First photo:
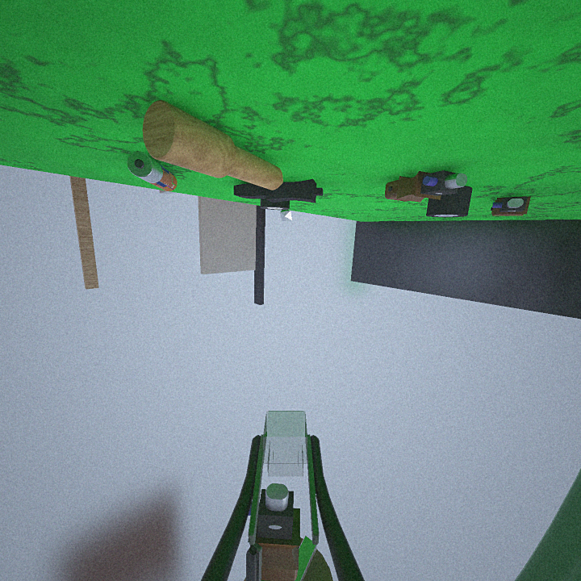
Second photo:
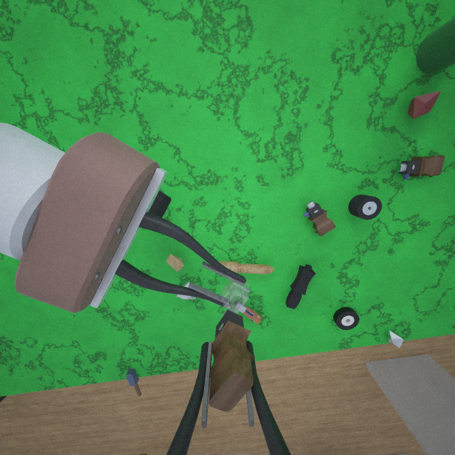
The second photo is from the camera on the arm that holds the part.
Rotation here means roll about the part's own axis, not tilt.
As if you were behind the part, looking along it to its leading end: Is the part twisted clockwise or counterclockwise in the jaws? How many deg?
31° clockwise

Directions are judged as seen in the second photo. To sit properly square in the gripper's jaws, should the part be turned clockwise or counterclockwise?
Counterclockwise

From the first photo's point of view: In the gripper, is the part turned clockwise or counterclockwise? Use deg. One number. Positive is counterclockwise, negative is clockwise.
31
